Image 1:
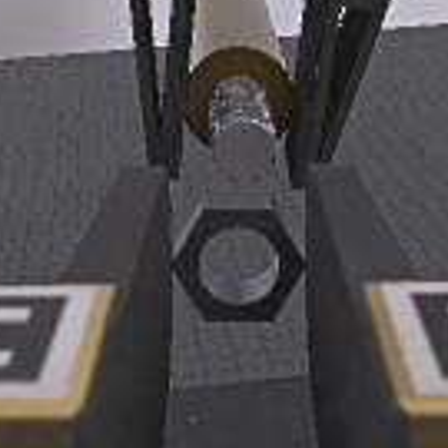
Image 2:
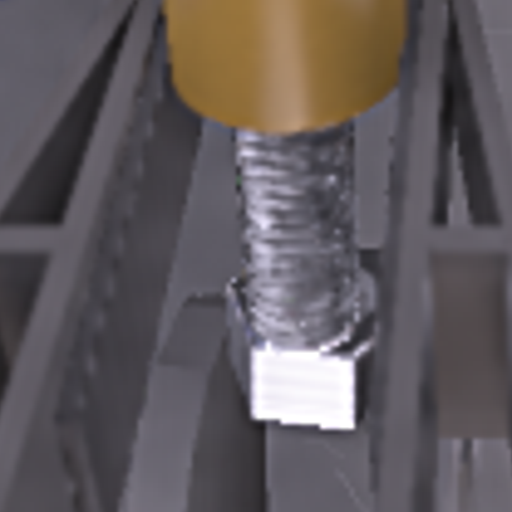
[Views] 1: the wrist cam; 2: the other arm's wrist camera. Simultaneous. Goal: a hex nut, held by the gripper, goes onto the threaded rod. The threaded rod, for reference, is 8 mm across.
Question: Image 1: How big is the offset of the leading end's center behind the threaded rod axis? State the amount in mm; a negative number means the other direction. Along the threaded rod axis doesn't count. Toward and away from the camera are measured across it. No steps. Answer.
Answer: 9.1
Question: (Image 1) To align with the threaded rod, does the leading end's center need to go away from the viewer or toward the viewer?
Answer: toward
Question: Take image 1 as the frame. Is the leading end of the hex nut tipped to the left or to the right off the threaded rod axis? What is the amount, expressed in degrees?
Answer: 1° right
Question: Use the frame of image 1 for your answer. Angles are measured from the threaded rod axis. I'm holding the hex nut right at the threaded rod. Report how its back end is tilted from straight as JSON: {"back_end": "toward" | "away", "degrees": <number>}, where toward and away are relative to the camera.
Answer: {"back_end": "toward", "degrees": 3}
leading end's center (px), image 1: (238, 245)
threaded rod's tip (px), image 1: (244, 150)
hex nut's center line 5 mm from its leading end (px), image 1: (238, 260)
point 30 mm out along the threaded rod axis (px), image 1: (257, 248)
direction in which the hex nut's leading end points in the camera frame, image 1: [0.01, -0.21, 0.98]
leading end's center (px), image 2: (321, 294)
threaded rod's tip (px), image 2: (304, 317)
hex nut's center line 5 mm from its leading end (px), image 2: (320, 346)
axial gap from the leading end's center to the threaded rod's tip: 6.4 mm
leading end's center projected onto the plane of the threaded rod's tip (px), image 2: (318, 230)
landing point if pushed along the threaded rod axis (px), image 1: (236, 225)
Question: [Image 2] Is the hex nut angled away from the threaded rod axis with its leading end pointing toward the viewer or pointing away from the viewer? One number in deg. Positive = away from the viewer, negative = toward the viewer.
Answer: 2
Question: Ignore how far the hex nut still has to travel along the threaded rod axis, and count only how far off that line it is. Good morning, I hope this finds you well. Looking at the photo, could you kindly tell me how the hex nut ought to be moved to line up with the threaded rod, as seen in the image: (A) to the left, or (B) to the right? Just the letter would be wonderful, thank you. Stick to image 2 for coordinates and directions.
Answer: A
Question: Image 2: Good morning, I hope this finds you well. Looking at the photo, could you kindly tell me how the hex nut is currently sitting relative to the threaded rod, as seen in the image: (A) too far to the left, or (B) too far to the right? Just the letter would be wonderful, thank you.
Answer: B
